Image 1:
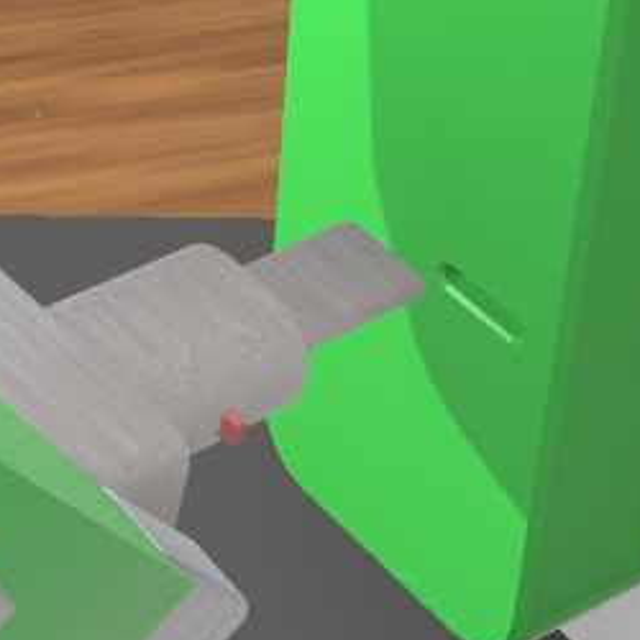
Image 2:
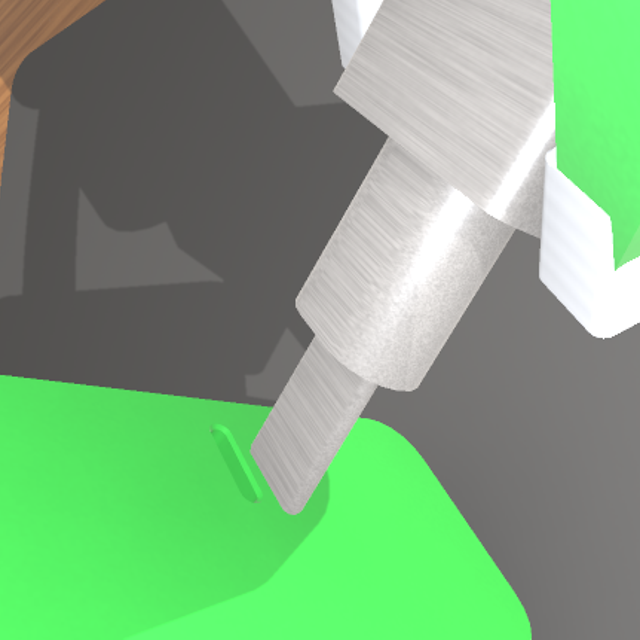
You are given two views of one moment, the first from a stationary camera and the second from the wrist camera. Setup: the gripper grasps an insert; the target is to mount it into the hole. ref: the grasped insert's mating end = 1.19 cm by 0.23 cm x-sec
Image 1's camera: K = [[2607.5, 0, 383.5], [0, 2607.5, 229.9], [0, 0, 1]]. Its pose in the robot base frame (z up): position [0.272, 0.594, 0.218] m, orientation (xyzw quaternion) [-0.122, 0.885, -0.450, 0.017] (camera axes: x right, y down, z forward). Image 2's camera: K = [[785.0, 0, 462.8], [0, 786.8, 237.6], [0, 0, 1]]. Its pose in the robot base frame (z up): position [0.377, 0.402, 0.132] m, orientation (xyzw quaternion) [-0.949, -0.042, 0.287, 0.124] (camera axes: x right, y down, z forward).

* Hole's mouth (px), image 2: (235, 461)
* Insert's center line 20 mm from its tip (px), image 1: (239, 325)
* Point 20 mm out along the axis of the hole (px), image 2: (330, 348)
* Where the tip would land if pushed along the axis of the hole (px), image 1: (430, 238)
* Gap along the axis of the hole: 5.8 mm
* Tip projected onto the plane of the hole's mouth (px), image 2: (244, 513)
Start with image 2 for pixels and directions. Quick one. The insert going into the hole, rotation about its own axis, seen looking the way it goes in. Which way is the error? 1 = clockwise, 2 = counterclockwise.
1
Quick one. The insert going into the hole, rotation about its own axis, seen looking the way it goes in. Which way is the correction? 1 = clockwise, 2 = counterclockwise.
2
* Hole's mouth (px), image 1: (479, 302)
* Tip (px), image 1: (385, 257)
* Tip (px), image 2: (273, 480)
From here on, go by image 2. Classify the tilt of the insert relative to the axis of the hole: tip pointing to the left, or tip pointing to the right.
Right
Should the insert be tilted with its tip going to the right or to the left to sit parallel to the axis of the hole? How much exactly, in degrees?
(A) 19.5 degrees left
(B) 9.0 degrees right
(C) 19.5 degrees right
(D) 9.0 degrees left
D
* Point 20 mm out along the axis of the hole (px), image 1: (318, 372)
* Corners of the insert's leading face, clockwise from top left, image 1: (349, 217), (427, 280), (422, 297), (344, 234)
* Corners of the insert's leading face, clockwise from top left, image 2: (247, 448), (262, 449), (301, 514), (285, 514)
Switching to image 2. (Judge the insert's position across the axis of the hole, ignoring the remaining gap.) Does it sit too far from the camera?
No.
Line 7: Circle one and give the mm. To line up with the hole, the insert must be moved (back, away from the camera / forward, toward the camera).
Back, away from the camera, 7.0 mm
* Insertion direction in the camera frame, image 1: [0.79, -0.32, 0.53]
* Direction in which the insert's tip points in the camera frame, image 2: [-0.51, 0.84, 0.17]
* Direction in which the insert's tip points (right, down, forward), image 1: [0.69, -0.31, 0.65]
